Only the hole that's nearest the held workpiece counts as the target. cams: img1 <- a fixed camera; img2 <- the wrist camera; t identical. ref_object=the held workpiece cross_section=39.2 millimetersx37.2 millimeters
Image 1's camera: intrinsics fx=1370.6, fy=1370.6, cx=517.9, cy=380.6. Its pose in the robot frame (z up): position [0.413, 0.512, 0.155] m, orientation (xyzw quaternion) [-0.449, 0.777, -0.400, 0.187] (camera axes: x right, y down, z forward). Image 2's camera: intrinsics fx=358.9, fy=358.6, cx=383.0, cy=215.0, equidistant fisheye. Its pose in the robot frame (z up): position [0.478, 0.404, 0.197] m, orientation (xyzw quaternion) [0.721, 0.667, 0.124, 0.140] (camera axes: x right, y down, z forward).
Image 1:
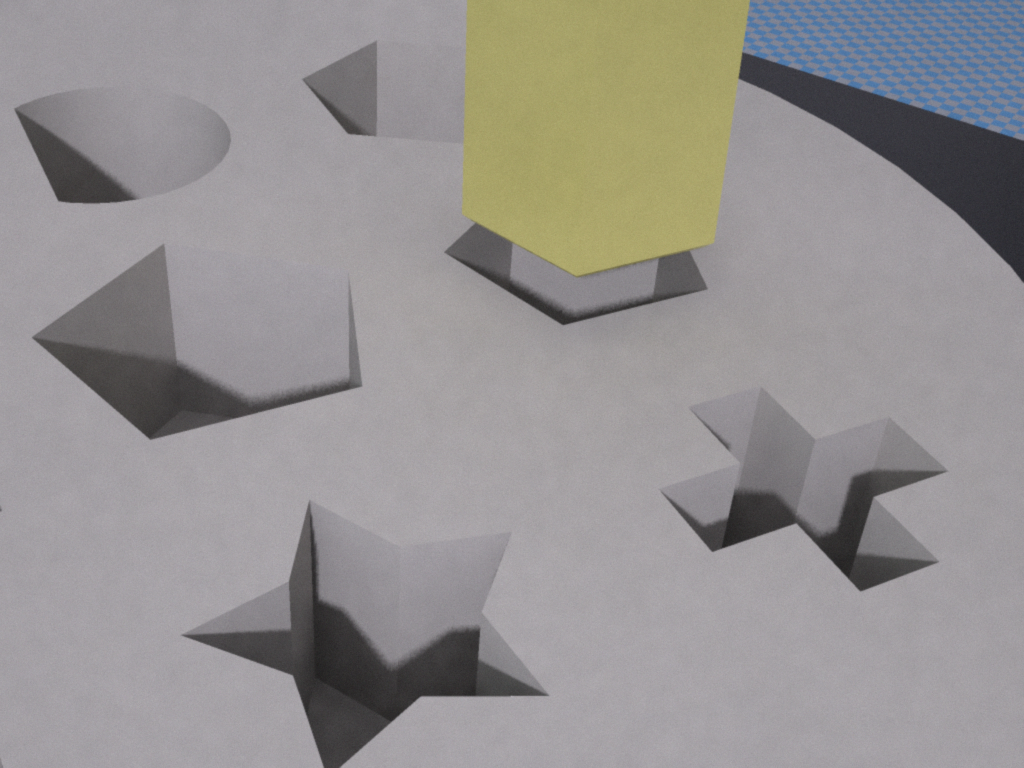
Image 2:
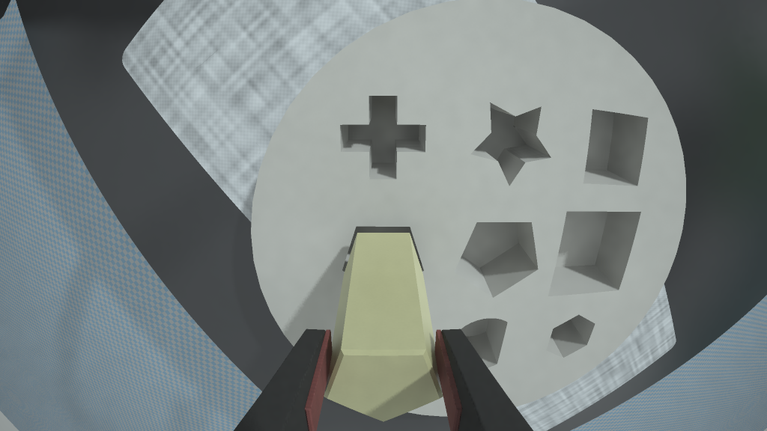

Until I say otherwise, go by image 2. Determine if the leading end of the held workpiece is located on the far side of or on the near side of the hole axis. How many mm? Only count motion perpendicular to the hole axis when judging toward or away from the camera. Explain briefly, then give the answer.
Image 2: tip at [383, 262], hole at [383, 259]
Image 1: tip at [590, 215], hole at [579, 248]
Let g be the gap along the axis, d the offset away from image 2's camera, and s the offset to the right in image 2
s ≈ 0.2 mm
In image 2 it looks 1.4 mm out along the axis: 0.48 g + 0.88 d = 1.4
In image 1 it looks 5.3 mm out along the axis: 0.85 g + 0.45 d - 0.28 s = 5.3
Solving: g = 7.7 mm, d = -2.6 mm
Answer: near side, 2.6 mm
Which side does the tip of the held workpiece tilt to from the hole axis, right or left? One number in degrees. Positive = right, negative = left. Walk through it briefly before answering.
Tip at [383, 262]
50 mm back along its center line: [383, 331]
If it were straight, that would be at [382, 327]
The difference has a component of 1.1 px right
At about 2.72 px/mm, that's 1.1 / 2.72 = 0.4 mm
Its back end leans asin(0.4 / 50) = 0° that way
Answer: 0
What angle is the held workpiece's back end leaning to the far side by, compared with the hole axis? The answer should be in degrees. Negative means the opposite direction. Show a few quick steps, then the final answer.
If it were straight, the held workpiece would be seen about 29° from end-on
It's seen about 31° from end-on
Its back end leans 31 - 29 = 2° to the far side, so its tip points to the near side
Answer: 2
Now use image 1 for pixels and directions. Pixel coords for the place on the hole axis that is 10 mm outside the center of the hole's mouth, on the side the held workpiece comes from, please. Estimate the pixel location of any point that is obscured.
[585, 194]
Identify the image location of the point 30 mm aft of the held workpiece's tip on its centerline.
[606, 34]
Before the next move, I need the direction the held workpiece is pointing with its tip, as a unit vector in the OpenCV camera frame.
[-0.04, 0.81, 0.59]
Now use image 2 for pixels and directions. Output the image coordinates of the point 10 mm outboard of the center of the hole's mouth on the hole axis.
[382, 268]
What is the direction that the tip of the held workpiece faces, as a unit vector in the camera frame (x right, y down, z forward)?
[0.00, -0.40, 0.92]
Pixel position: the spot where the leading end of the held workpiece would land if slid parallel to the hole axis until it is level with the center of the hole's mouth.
[383, 254]
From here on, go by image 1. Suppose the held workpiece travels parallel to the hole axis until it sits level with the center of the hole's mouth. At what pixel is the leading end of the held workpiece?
[586, 256]
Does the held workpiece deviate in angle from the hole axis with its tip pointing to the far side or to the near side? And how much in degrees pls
near side, 1°
